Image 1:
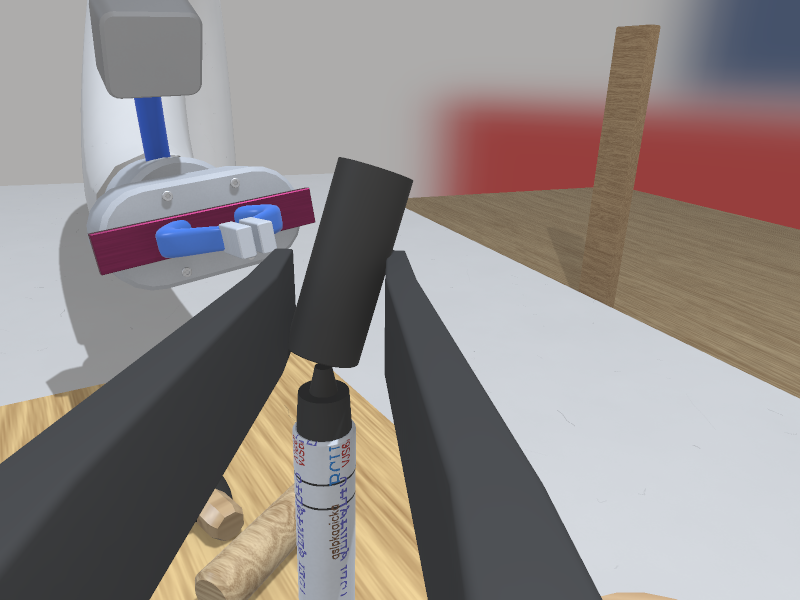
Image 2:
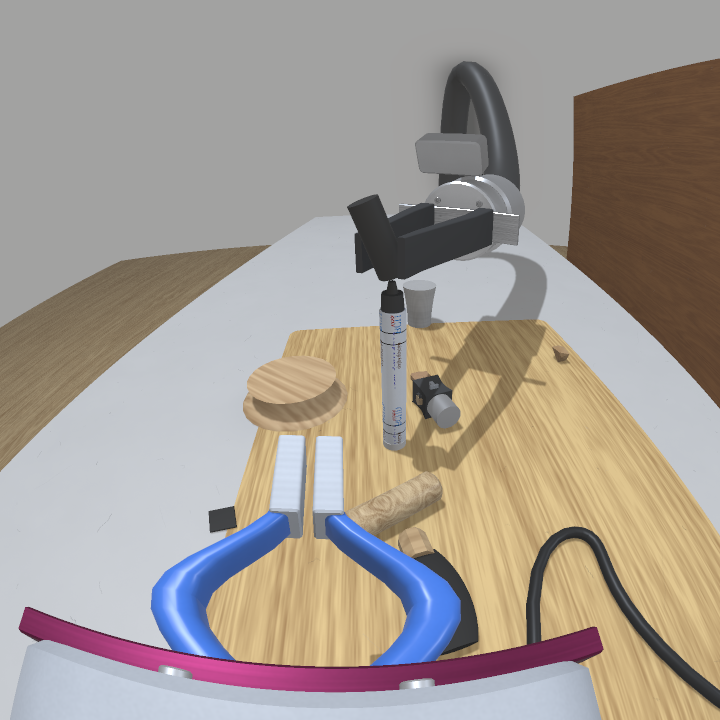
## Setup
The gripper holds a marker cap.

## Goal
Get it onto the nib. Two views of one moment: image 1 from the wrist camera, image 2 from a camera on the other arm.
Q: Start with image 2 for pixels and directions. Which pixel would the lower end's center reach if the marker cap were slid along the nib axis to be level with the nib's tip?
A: (393, 280)
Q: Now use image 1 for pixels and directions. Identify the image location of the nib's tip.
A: (323, 365)
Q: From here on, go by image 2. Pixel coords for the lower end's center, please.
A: (393, 273)
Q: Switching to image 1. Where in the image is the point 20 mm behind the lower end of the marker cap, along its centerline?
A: (346, 269)
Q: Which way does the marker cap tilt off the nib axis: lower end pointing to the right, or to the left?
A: left
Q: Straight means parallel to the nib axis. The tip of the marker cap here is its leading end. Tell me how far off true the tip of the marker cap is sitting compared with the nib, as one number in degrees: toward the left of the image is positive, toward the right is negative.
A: 17°
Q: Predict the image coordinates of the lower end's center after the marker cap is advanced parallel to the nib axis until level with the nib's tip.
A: (322, 369)
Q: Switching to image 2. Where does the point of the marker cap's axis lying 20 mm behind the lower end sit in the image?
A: (379, 240)
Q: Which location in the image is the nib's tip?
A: (391, 281)
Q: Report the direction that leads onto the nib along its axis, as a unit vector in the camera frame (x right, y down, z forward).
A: [0.06, 0.88, 0.47]
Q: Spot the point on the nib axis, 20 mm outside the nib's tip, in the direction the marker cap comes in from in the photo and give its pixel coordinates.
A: (390, 245)
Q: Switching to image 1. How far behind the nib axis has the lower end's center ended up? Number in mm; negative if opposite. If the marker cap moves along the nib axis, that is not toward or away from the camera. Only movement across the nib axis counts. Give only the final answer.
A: -1.8
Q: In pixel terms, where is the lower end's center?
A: (322, 354)
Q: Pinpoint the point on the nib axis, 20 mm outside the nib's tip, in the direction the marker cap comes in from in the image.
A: (322, 283)
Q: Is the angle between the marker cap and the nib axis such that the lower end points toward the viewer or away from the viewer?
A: toward
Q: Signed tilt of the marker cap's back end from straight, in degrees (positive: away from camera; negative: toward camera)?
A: +11°
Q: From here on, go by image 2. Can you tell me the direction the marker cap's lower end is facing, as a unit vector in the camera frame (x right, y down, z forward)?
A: [0.39, 0.79, 0.47]
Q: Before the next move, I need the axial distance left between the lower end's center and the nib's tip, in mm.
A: 3.7
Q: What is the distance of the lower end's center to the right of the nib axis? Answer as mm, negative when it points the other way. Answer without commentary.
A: +0.8
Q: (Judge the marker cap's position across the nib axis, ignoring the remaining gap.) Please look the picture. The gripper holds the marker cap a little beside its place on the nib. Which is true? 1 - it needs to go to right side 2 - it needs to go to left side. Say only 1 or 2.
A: 2
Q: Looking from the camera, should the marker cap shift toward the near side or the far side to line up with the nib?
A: Near side
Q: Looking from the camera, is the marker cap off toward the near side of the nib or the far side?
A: Far side
